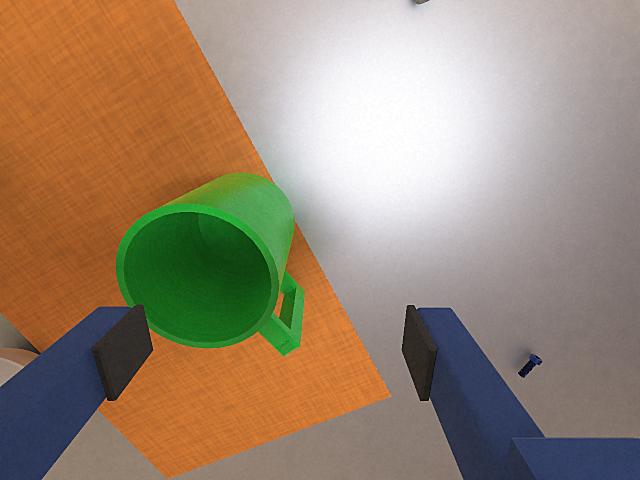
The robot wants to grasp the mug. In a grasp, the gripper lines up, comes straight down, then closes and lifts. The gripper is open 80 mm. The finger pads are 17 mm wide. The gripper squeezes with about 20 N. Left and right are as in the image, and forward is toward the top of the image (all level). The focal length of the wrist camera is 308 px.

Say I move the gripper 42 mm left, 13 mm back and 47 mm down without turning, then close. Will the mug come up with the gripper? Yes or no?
Yes
